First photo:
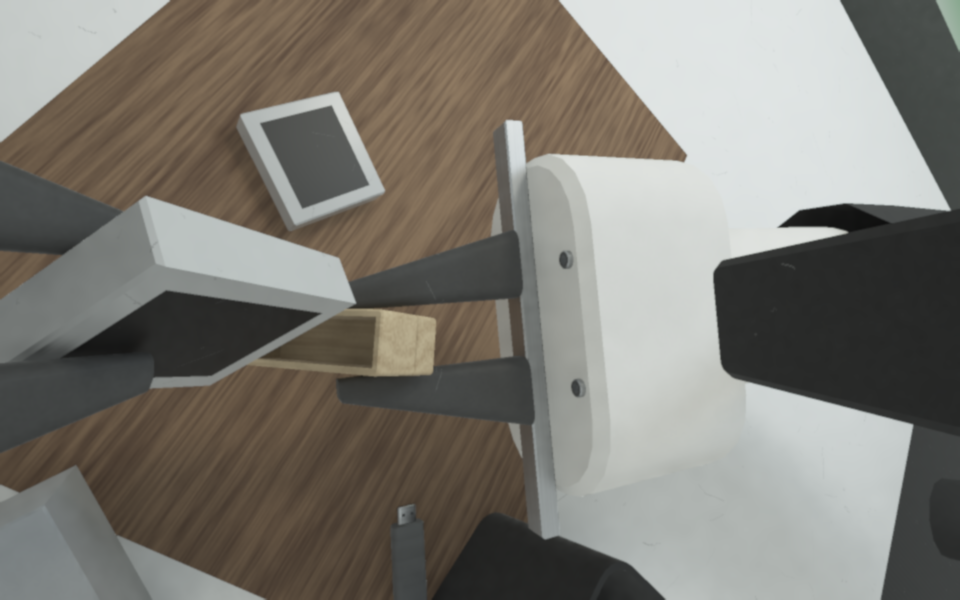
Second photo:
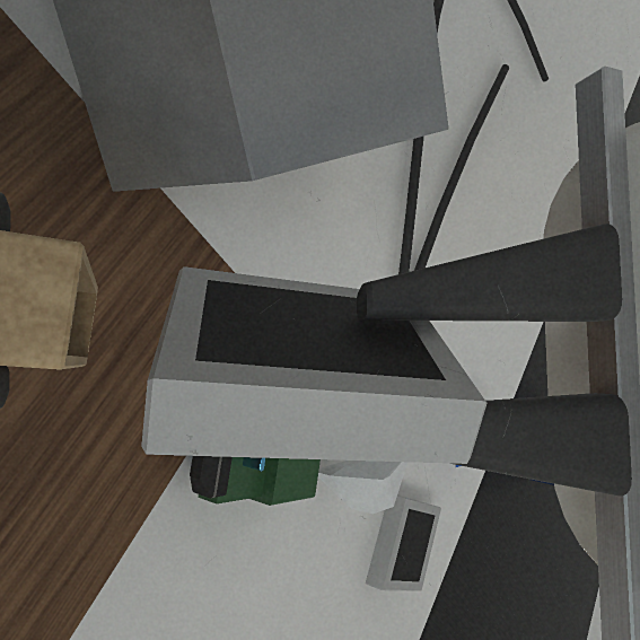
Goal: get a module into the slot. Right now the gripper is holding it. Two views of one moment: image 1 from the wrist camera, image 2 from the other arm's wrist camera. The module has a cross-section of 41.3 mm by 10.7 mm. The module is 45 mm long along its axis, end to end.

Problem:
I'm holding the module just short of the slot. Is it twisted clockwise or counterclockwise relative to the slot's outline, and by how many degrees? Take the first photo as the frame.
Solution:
Counterclockwise, 28 degrees.
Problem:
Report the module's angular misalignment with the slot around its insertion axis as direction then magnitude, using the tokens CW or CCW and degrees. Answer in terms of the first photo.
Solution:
CCW 28
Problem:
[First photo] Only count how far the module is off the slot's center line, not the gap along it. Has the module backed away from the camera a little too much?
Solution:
No
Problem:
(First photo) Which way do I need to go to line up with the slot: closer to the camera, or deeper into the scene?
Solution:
Deeper into the scene.
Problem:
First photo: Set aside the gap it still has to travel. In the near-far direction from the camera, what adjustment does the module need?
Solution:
Move it farther from the camera.
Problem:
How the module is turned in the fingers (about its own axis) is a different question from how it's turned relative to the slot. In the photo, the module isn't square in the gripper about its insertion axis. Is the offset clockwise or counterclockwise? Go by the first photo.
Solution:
Counterclockwise
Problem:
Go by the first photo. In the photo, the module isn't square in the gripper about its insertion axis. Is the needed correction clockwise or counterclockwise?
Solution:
Clockwise
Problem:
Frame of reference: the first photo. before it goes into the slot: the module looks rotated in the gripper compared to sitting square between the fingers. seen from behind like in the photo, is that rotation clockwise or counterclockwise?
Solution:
counterclockwise
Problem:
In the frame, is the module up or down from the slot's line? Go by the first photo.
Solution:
It's up from the line in the frame.
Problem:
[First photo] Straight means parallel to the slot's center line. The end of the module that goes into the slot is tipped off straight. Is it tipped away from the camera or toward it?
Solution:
away
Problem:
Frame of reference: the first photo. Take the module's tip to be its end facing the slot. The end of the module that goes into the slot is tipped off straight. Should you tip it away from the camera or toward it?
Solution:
toward
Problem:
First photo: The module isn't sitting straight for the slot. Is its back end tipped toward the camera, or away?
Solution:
Toward
